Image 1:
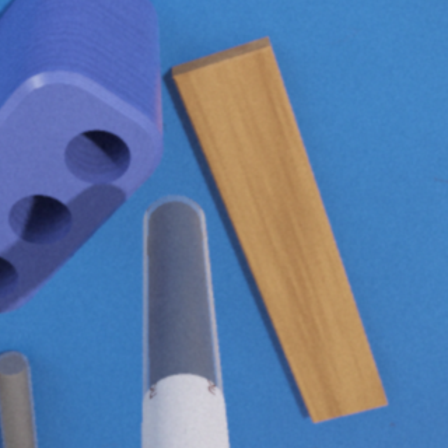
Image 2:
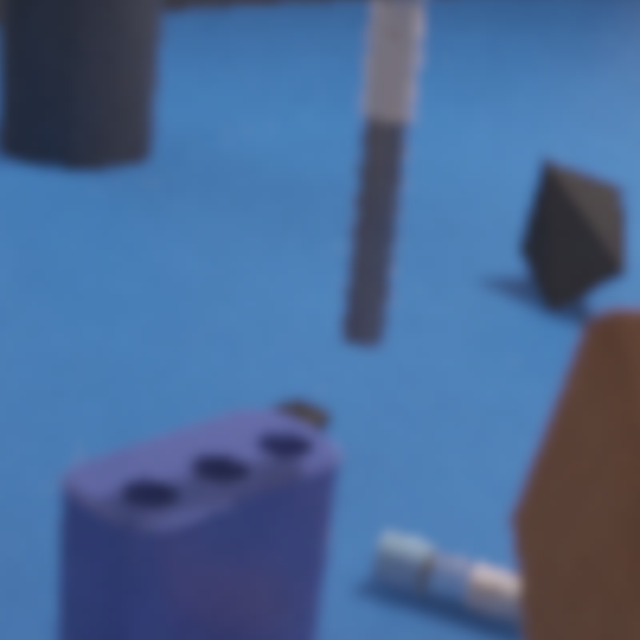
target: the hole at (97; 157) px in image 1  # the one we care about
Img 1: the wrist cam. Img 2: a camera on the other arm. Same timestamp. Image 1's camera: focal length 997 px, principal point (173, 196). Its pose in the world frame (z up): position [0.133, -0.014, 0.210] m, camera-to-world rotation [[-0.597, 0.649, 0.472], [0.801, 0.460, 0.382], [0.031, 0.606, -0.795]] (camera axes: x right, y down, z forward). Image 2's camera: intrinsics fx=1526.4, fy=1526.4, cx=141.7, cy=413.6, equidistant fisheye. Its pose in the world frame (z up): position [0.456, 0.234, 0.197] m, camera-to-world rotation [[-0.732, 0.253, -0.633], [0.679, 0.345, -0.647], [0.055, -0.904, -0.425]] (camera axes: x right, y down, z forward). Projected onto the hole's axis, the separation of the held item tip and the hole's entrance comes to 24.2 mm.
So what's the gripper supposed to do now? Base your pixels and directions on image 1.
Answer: Swing the held item's rear end 8.2° farther from the camera, pivoting on its tip. Shift the held item 13.9 mm left and 4.2 mm farther from the camera. Then push it straight in.
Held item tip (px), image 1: (174, 219)
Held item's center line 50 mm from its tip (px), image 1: (184, 418)
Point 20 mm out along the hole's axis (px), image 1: (94, 222)
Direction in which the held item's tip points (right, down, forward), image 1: [-0.02, -0.49, 0.87]
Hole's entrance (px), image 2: (284, 444)
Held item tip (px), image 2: (362, 342)
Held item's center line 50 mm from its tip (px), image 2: (387, 106)
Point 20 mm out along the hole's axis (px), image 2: (293, 359)
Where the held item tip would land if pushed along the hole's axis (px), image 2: (349, 444)
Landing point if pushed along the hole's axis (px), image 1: (170, 139)
